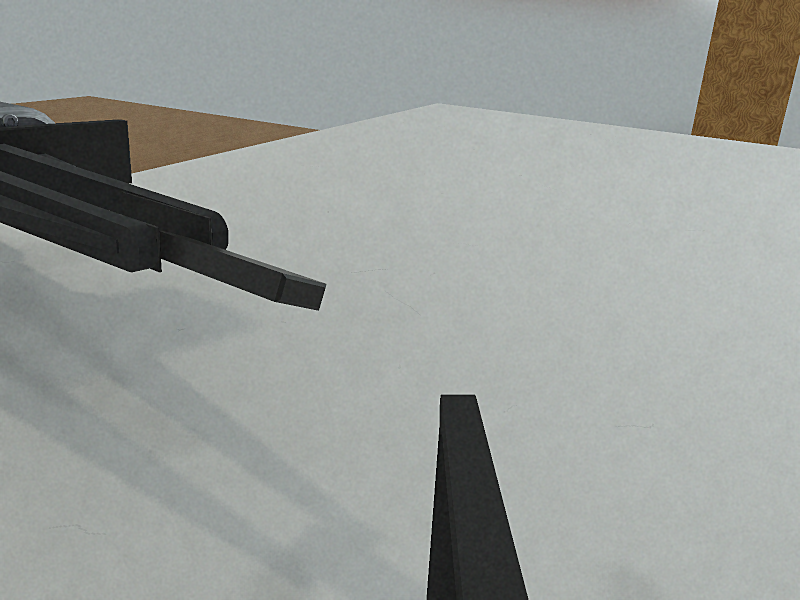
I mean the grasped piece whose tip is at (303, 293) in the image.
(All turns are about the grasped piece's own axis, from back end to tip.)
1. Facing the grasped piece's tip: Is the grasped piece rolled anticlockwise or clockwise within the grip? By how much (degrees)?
Clockwise, 22 degrees
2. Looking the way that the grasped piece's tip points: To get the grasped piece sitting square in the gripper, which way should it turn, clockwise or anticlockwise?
Clockwise
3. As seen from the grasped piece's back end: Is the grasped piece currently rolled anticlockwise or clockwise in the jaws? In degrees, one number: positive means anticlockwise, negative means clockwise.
22
